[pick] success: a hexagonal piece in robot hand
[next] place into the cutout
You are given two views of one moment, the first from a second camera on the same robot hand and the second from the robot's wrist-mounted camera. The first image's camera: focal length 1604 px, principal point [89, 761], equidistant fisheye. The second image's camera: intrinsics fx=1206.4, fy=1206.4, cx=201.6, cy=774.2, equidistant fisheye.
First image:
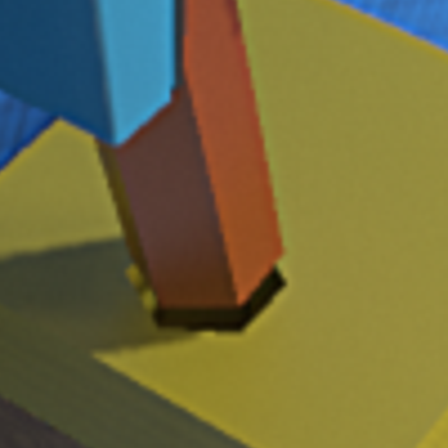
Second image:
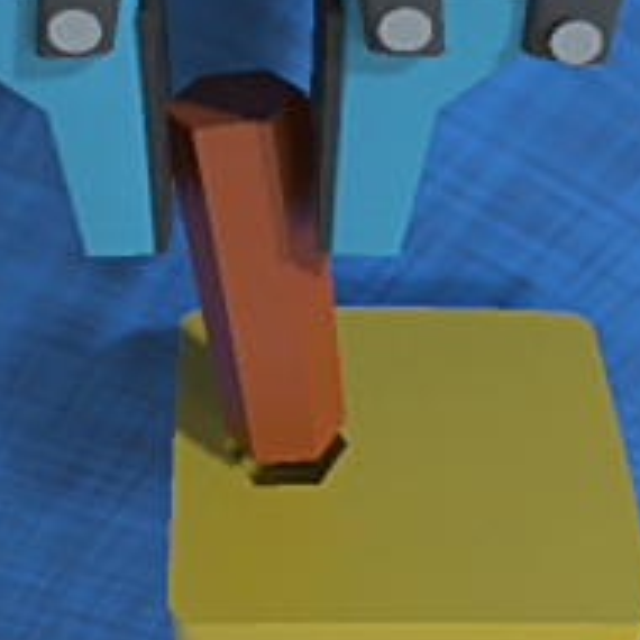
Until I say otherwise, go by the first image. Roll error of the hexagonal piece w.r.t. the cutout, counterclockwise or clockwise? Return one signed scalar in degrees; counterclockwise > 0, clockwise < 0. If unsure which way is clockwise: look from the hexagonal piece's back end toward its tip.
0

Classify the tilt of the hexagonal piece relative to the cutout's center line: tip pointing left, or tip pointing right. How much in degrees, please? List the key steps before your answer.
Tip at [206, 256]
20 mm back along its center line: [172, 117]
If it were straight, that would be at [204, 111]
The difference has a component of 32.5 px left
At about 11.15 px/mm, that's 32.5 / 11.15 = 2.9 mm
Its back end leans asin(2.9 / 20) = 8° that way, so its tip points right
Final answer: right, 8 degrees
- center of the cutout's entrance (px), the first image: [206, 277]
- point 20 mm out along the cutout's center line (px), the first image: [204, 136]
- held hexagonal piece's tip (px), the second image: [285, 427]
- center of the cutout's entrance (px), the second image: [285, 444]
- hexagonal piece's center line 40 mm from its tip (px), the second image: [243, 162]
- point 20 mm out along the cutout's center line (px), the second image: [285, 335]
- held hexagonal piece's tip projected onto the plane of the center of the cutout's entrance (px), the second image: [285, 444]
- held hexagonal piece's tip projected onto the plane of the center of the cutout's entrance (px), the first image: [207, 278]
